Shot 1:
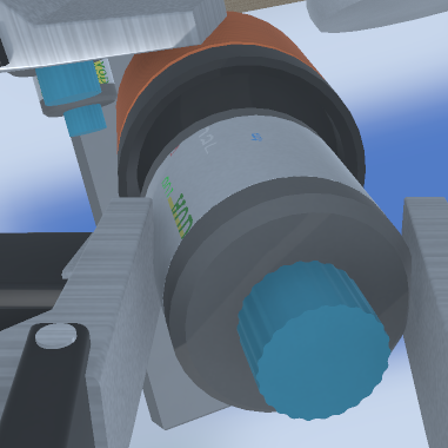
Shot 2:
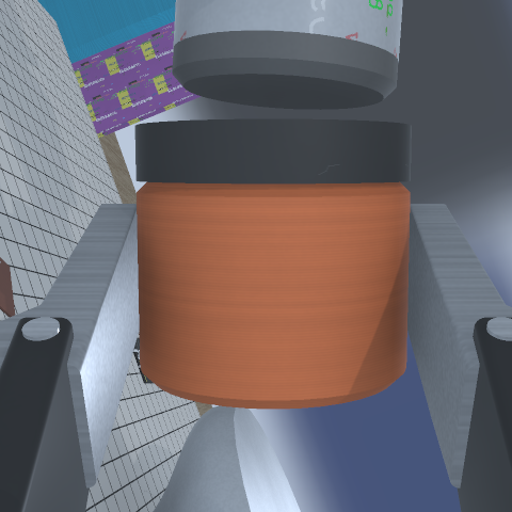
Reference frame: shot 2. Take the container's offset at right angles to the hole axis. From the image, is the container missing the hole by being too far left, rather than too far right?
No
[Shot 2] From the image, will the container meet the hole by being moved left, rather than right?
Yes
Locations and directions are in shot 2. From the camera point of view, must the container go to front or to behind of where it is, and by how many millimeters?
To behind, 1.9 mm
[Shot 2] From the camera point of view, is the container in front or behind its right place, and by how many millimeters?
In front, 1.9 mm
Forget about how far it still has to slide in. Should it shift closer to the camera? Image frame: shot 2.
No
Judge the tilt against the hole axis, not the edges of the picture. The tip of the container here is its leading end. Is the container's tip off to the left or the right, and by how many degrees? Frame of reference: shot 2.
The left, 4°
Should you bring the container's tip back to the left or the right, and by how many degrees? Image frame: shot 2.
The right, 4°
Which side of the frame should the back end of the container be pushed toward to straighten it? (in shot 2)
Left
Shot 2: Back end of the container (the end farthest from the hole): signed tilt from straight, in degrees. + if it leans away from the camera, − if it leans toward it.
4°
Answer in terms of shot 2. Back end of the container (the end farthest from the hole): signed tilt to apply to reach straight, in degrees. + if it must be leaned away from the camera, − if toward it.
-4°
